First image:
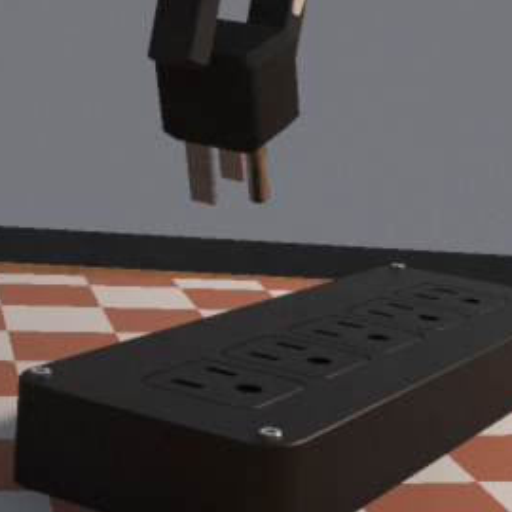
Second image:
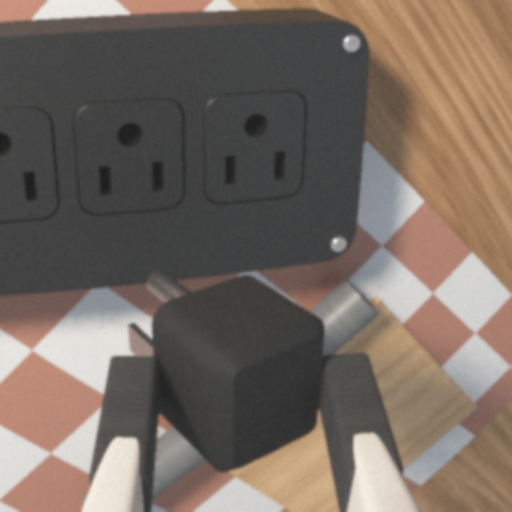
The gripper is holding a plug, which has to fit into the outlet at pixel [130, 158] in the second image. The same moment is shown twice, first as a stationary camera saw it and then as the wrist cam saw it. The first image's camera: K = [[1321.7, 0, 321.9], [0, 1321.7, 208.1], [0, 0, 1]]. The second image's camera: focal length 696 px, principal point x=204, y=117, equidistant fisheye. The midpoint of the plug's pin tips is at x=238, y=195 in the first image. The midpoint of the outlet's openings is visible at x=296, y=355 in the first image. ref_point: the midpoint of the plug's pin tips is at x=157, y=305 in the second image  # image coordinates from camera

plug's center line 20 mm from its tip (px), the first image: x=230, y=116
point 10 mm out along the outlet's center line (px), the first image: x=300, y=313
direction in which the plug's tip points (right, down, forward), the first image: [0.05, 0.88, 0.47]
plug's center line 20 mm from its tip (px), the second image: x=212, y=351
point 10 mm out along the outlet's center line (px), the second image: x=136, y=173
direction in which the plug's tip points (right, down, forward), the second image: [-0.55, -0.21, 0.81]
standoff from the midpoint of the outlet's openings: 34.5 mm
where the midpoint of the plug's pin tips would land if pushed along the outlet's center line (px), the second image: x=135, y=230
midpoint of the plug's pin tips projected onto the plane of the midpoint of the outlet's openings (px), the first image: x=225, y=339
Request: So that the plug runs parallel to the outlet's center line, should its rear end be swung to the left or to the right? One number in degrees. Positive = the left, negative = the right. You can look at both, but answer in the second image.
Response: 21
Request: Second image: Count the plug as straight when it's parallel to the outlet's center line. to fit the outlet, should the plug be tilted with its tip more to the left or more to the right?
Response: right
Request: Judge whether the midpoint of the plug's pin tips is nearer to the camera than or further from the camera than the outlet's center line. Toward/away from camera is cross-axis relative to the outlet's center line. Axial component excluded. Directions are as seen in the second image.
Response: further
